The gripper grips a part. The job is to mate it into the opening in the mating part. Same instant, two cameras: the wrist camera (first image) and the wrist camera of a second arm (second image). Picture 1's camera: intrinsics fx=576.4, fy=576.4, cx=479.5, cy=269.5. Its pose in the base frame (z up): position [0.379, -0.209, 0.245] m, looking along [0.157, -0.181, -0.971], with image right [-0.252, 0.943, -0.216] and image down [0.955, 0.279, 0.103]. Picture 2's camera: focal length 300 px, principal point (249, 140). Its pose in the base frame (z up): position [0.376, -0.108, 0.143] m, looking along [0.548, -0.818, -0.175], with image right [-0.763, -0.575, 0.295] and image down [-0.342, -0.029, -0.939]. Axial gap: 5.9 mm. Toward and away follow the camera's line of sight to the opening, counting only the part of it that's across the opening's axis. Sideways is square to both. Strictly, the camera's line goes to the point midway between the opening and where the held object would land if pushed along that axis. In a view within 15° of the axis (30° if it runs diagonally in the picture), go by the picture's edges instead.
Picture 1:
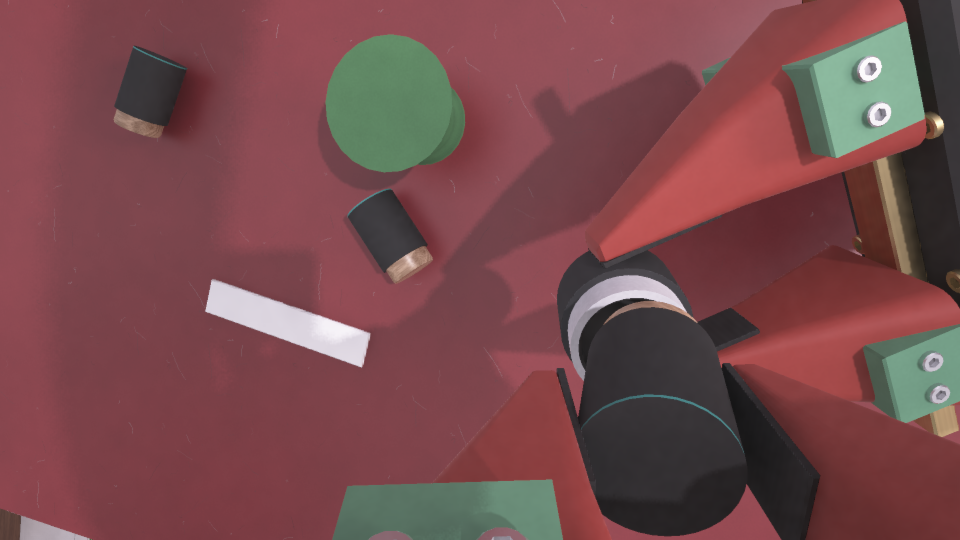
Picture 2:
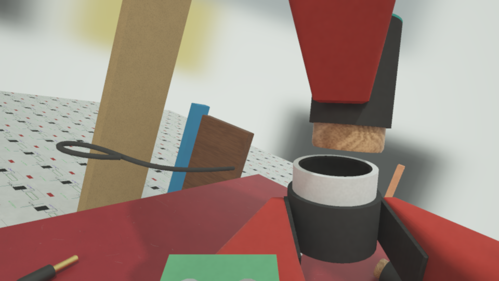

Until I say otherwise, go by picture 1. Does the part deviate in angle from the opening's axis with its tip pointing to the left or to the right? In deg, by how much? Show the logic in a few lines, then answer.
Tip at (650, 347)
30 mm back along its center line: (655, 445)
If it were straight, that would be at (693, 450)
The difference has a component of 34.2 px to the left
At about 7.28 px/mm, that's 34.2 / 7.28 = 4.7 mm
Its back end leans asin(4.7 / 30) = 9° that way, so its tip points to the right
Final answer: 9° right
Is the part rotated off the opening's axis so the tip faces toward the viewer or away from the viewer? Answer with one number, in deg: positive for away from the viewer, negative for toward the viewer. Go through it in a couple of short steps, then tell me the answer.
Tip at (650, 347)
30 mm back along its center line: (655, 445)
If it were straight, that would be at (693, 450)
The difference has a component of 13.6 px toward the viewer
At about 5.88 px/mm, that's 13.6 / 5.88 = 2.3 mm
Its back end leans asin(2.3 / 30) = 4° that way, so its tip points away from the viewer
Final answer: 4
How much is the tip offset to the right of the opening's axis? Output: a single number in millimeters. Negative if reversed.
3.1
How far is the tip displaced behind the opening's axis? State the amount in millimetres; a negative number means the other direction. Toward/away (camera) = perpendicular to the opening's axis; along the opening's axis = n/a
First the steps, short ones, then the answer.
Picture 1: tip at (650, 347), opening at (632, 347)
Picture 2: tip at (346, 148), opening at (334, 165)
Let g be the gap along the axis, d the offset away from picture 1's camera, and s the offset to the right in picture 1
s ≈ 3.1 mm
In picture 1 it looks 0.9 mm out along the axis: 0.5 g + 0.86 d - 0.02 s = 0.9
In picture 2 it looks 5.0 mm out along the axis: 0.96 g - 0.08 d - 0.27 s = 5.0
Solving: g = 5.9 mm, d = -2.3 mm
Final answer: -2.3
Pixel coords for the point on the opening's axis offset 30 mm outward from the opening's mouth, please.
(667, 442)
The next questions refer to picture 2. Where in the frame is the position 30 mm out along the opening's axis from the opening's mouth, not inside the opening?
(341, 62)
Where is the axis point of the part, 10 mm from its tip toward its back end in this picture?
(349, 114)
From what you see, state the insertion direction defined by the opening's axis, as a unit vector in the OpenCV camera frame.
[0.00, 0.98, 0.21]
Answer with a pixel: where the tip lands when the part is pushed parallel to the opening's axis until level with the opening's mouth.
(344, 168)
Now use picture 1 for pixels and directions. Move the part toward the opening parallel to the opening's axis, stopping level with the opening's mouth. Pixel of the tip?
(644, 332)
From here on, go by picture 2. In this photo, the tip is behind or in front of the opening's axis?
in front
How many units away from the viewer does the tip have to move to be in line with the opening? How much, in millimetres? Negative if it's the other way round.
2.3
